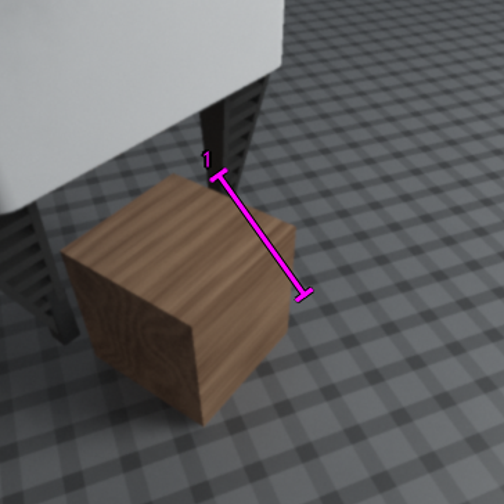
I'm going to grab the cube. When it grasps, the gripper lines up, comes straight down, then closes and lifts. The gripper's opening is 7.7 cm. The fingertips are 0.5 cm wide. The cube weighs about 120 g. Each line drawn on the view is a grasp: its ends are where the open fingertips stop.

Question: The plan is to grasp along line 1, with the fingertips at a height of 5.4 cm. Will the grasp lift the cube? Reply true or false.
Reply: false
